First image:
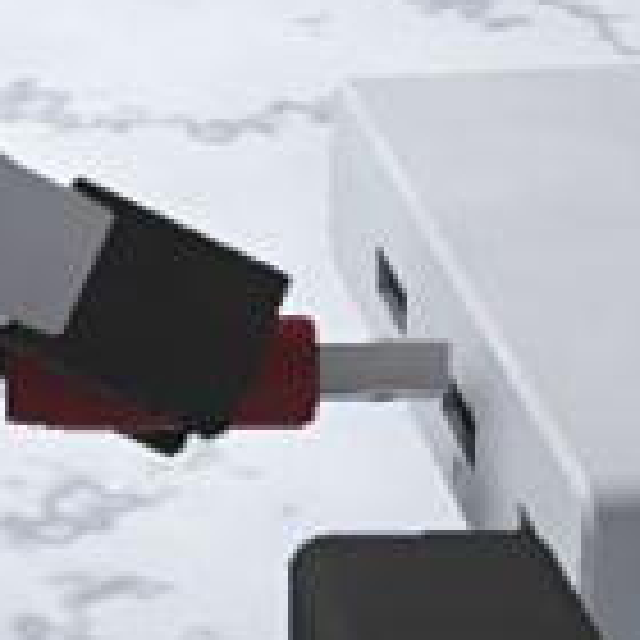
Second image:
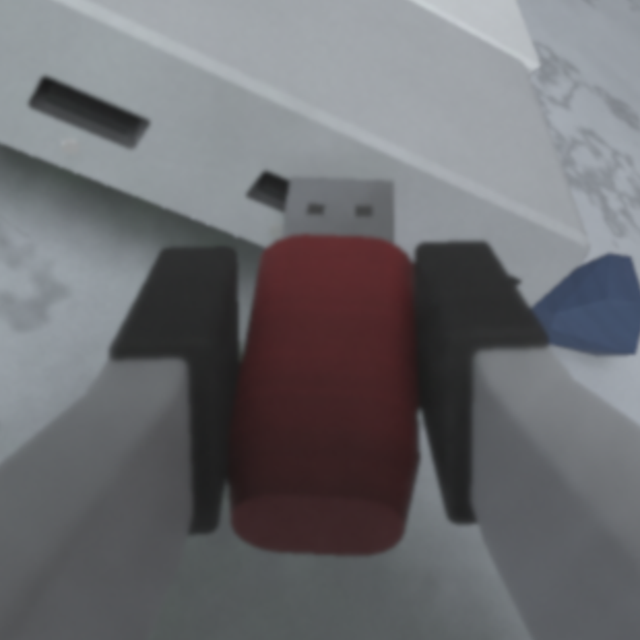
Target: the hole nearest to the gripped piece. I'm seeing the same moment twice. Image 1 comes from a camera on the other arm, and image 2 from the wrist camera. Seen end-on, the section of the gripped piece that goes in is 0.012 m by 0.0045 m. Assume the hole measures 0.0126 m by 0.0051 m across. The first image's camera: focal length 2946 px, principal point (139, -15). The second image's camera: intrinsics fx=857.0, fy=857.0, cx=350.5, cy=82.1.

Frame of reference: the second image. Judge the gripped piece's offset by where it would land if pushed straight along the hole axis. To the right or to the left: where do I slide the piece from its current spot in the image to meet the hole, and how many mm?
To the left, 5.1 mm
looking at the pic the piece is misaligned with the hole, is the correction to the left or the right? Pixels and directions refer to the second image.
to the left
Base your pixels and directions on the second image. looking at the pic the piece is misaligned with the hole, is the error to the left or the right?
to the right
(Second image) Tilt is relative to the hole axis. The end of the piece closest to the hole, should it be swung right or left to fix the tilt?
It should be swung left.
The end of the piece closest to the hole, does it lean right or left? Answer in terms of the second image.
It leans right.
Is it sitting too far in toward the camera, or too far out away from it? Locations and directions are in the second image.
Too far in toward the camera
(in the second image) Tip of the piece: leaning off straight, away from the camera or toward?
Away
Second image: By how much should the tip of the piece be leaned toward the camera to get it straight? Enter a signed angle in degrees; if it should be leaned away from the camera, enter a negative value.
3°
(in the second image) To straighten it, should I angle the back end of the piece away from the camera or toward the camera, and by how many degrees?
Away from the camera, 3 degrees
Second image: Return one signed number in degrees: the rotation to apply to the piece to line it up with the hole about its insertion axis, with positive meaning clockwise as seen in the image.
32
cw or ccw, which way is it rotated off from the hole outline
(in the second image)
ccw
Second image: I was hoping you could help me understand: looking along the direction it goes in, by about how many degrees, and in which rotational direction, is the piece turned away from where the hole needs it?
32° counterclockwise
